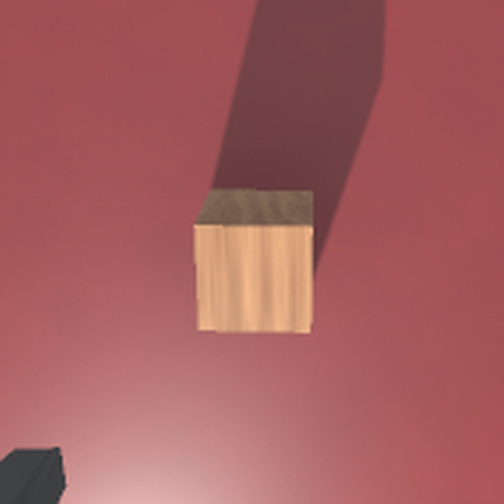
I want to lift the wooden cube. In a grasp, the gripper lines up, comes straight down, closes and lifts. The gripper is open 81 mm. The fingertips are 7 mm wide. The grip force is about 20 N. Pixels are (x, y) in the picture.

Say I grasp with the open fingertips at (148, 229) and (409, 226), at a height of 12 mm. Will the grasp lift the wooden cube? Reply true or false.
true
